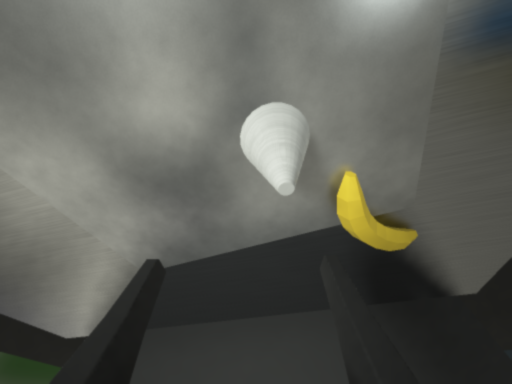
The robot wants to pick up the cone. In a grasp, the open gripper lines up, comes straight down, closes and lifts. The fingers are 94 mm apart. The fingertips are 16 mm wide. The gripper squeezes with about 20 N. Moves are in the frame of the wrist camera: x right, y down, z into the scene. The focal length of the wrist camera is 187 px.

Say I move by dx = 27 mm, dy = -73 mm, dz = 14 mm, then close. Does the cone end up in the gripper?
No.

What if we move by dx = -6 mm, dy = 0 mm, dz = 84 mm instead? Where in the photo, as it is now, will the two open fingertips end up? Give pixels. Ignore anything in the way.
[196, 233] and [287, 231]

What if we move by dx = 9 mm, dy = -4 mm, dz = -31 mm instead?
[147, 284] and [368, 280]

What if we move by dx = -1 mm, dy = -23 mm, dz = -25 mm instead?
[132, 235] and [339, 231]

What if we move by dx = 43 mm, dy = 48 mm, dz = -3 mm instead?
[234, 350] and [398, 347]
